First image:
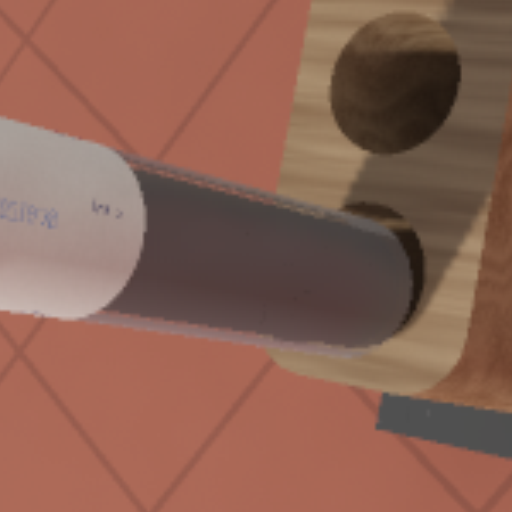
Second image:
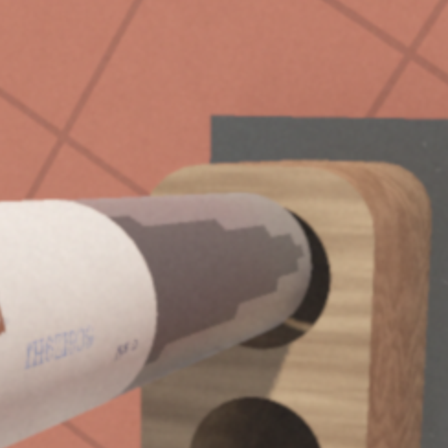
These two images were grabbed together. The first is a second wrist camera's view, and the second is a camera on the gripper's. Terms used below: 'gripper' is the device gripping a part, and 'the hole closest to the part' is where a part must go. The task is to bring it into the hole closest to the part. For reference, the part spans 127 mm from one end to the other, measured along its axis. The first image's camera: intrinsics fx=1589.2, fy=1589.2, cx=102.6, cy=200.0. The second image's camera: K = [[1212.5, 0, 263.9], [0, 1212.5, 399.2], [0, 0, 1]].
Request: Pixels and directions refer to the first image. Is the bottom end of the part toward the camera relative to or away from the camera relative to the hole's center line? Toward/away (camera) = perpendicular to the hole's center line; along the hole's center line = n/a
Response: toward

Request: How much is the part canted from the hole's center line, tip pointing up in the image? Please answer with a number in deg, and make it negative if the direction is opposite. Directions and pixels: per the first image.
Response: 1
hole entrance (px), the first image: (358, 274)
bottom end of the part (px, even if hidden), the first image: (352, 287)
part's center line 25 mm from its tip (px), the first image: (257, 267)
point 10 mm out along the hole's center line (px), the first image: (323, 265)
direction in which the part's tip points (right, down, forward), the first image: [0.63, 0.15, 0.76]
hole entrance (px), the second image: (259, 276)
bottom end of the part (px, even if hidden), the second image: (244, 263)
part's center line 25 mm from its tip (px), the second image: (187, 277)
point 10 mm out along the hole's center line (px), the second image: (239, 284)
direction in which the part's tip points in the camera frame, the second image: [0.27, -0.17, 0.95]
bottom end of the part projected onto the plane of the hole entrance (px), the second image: (250, 261)
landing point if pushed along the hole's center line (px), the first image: (364, 290)

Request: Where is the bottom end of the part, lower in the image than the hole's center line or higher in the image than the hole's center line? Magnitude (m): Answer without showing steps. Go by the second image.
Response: 0.0025 m higher

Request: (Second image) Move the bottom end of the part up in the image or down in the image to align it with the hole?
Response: down

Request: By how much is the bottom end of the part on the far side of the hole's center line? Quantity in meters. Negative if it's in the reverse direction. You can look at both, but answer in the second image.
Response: 0.0005

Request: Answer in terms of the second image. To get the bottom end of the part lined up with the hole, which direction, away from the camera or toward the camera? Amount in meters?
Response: 0.0005 m toward
